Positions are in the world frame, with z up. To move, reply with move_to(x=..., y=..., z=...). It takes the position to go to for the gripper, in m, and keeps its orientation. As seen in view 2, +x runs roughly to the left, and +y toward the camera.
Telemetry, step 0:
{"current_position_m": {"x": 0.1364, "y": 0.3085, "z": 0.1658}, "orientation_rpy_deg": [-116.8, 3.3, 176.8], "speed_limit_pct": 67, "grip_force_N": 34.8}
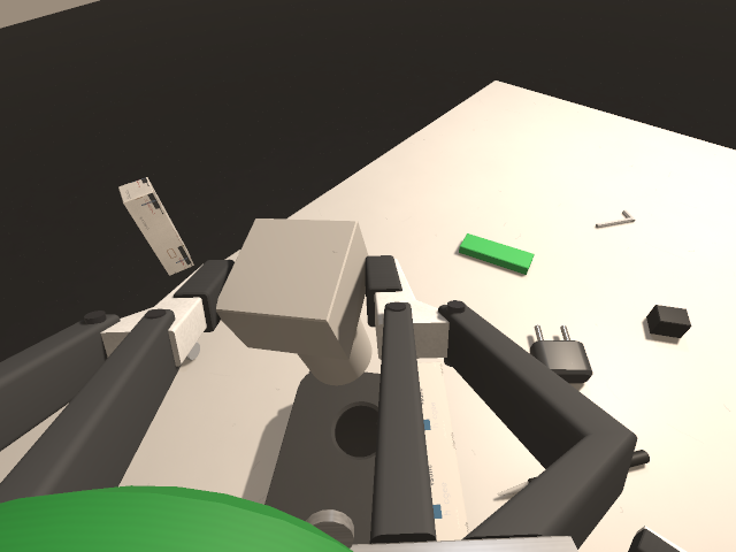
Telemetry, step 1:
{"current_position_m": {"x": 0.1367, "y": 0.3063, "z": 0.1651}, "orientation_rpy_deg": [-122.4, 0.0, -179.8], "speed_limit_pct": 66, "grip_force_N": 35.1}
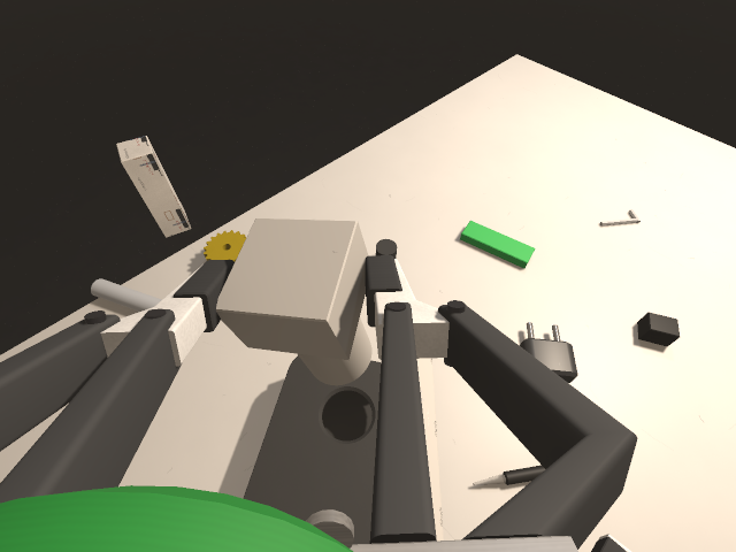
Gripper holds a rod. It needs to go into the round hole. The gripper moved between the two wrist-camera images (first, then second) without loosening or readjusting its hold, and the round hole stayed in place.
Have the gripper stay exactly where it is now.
move_to(x=0.1367, y=0.3063, z=0.1651)
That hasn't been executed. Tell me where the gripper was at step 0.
{"x": 0.1364, "y": 0.3085, "z": 0.1658}
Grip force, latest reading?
35.1 N
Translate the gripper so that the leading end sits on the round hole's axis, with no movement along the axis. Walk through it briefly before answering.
Now at {"x": 0.1367, "y": 0.3063, "z": 0.1651}
Move by {"x": -0.0001, "y": 0.0015, "z": 0.0000}
x: 0.1367 - 0.0001 = 0.1366
y: 0.3063 + 0.0015 = 0.3078
z: 0.1651 + 0.0000 = 0.1651
Answer: move_to(x=0.1366, y=0.3078, z=0.1651)
